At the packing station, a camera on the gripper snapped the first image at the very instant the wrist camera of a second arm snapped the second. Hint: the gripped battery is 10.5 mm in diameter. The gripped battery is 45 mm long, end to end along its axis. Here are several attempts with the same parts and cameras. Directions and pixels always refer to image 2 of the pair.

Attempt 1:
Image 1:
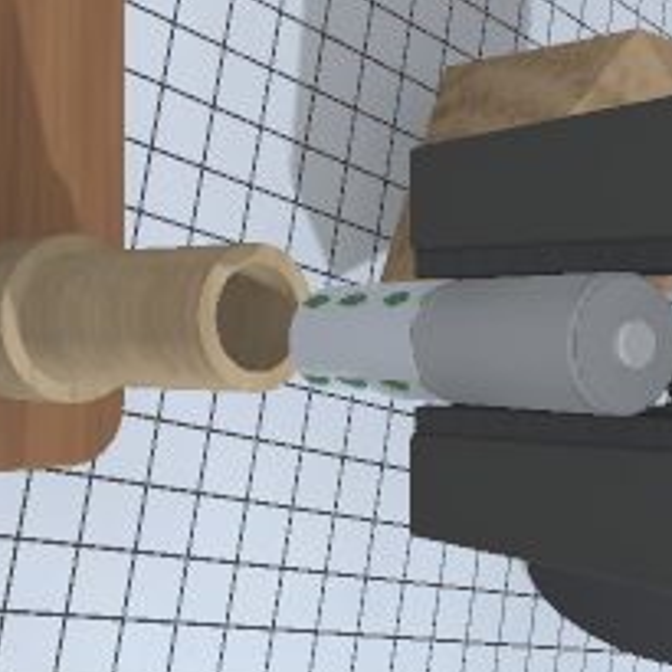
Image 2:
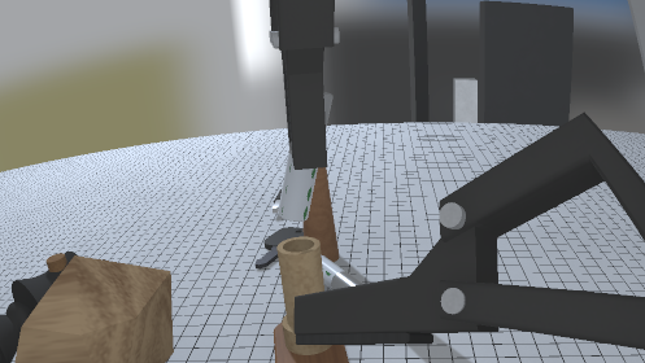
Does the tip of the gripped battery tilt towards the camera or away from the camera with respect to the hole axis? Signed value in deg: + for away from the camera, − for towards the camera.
0
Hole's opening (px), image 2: (298,245)
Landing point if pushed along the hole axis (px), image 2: (295,243)

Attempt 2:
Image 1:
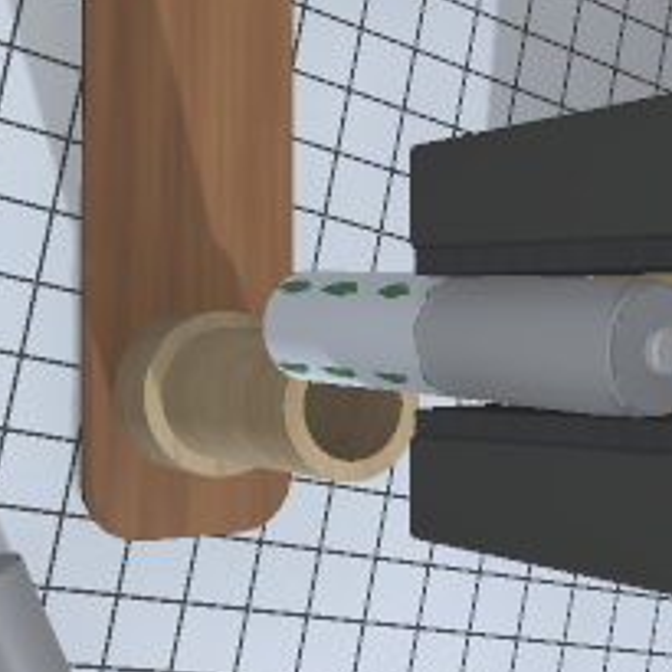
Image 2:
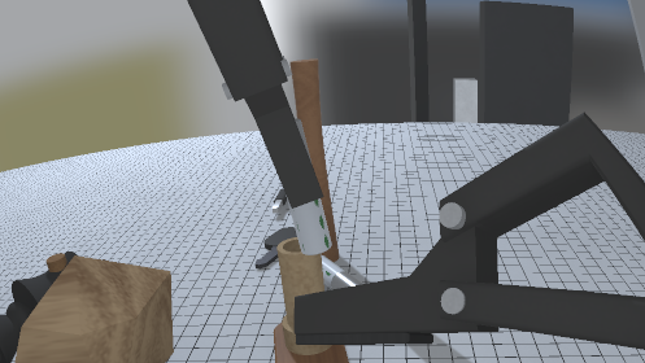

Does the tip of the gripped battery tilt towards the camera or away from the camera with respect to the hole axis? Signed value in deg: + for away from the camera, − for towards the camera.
-2
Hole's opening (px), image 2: (298,245)
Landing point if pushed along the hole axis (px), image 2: (317,252)
